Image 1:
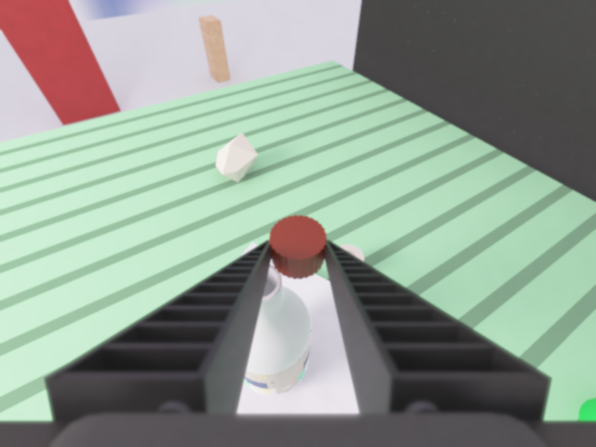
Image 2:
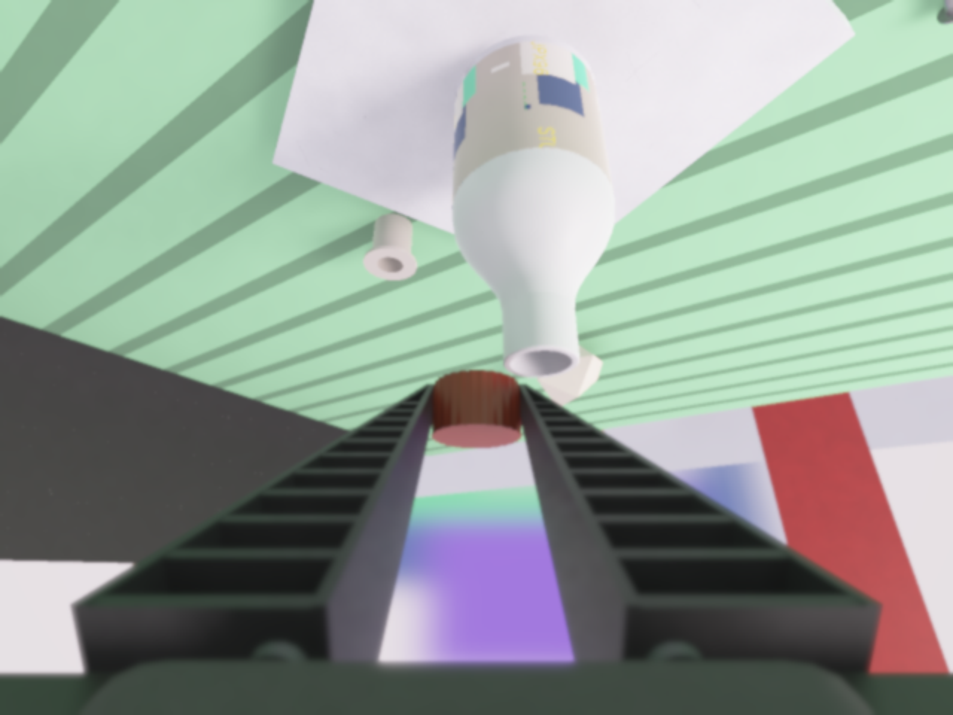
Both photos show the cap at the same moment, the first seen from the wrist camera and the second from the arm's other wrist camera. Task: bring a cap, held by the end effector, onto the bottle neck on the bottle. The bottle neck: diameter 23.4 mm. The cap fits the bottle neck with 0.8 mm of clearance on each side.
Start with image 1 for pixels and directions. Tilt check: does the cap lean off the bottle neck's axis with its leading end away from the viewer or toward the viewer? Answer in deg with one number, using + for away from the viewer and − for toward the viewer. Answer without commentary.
0
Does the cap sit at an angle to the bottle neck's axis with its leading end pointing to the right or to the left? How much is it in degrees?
0°
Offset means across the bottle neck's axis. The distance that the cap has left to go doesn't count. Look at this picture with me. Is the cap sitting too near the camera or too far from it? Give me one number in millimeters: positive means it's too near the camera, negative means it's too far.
-12 mm
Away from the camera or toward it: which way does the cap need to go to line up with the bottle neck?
toward
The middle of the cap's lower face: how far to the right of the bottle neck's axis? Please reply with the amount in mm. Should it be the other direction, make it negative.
+21
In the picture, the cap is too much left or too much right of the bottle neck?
Too much right
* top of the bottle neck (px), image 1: (259, 281)
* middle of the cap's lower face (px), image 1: (297, 256)
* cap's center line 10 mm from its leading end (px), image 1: (297, 245)
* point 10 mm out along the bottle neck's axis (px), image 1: (257, 270)
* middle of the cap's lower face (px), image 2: (476, 386)
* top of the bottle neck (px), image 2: (541, 363)
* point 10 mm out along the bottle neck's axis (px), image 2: (543, 394)
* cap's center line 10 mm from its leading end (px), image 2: (476, 415)
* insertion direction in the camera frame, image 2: [0.00, -0.91, 0.42]
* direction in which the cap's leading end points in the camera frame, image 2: [0.00, -0.91, 0.42]
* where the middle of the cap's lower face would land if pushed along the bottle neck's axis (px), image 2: (476, 381)
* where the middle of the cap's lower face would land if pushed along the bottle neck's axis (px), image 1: (297, 258)
